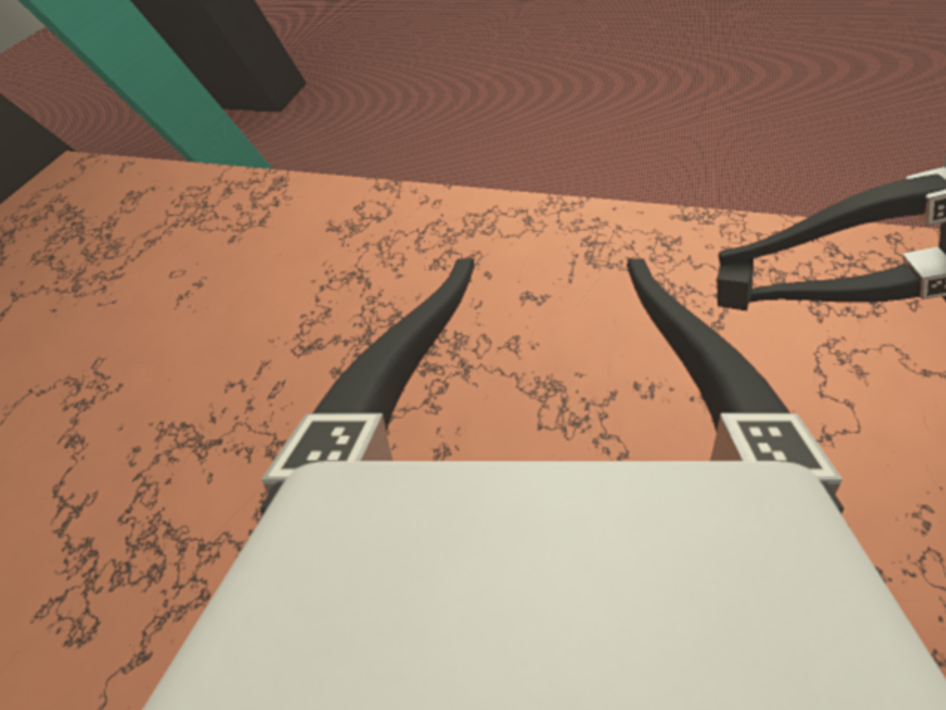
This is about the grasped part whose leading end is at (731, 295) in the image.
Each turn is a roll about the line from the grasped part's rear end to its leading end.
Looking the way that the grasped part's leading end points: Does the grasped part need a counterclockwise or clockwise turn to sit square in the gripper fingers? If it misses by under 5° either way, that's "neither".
clockwise
